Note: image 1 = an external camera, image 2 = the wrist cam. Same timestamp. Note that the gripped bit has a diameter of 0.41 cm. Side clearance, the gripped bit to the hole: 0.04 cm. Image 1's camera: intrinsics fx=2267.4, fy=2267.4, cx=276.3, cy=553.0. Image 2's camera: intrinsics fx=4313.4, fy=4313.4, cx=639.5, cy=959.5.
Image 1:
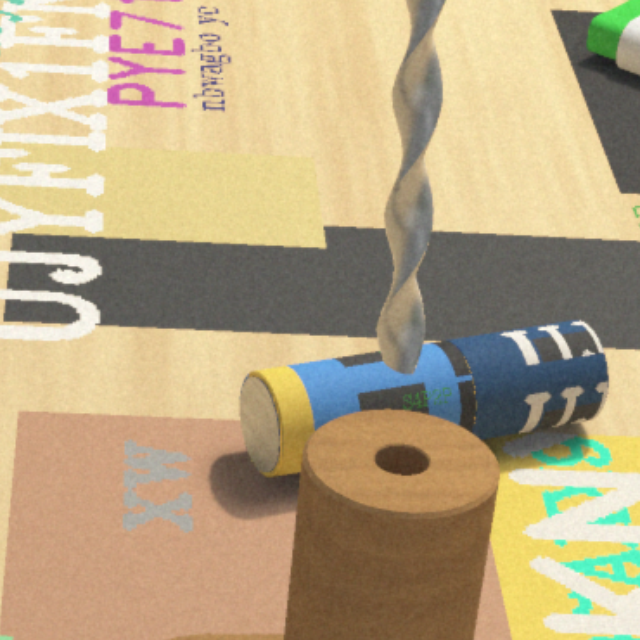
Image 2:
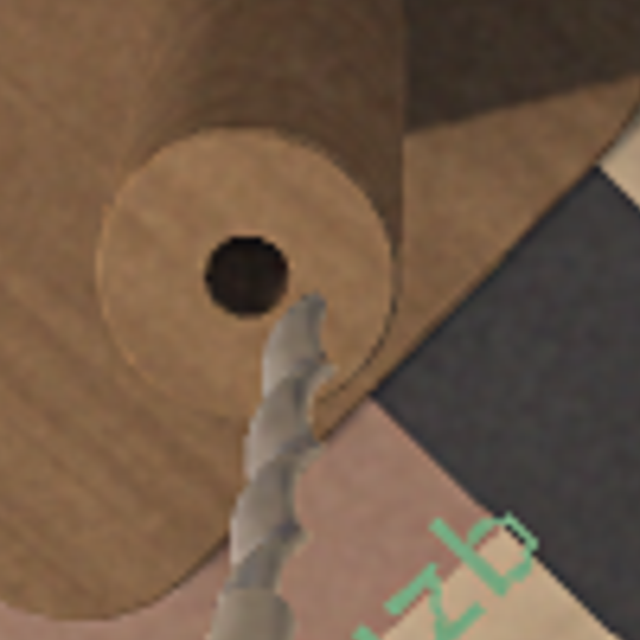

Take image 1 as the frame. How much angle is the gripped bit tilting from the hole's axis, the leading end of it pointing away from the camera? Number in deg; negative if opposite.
-5
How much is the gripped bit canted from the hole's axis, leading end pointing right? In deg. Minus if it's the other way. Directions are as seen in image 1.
3
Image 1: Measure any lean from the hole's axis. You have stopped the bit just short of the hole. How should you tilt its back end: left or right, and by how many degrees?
Right, 3°
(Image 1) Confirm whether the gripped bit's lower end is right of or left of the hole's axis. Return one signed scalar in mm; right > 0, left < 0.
-1.3
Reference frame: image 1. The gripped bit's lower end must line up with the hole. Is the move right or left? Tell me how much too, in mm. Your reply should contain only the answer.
right, 1.3 mm
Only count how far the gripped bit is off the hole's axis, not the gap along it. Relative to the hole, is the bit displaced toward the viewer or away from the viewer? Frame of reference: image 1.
Toward the viewer
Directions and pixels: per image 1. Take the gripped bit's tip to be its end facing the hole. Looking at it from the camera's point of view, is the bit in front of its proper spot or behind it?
front
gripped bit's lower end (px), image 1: (398, 365)
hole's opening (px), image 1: (401, 459)
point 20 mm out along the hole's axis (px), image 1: (427, 260)
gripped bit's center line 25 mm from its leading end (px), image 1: (418, 80)
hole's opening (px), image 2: (248, 277)
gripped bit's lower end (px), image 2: (306, 324)
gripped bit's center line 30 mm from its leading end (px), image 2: (264, 565)
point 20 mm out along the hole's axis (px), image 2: (233, 390)
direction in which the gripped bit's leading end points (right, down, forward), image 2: [0.00, -0.53, 0.85]
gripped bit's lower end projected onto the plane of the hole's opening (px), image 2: (312, 261)
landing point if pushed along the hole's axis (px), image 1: (383, 479)
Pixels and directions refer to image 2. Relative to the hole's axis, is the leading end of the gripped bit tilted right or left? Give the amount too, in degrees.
right, 2 degrees
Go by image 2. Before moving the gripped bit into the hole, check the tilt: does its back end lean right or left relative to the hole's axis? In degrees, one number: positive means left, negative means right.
2
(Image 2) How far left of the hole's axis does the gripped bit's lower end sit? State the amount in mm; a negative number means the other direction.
-3.6
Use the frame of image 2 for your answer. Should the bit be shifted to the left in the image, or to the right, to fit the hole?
It should be shifted to the left.
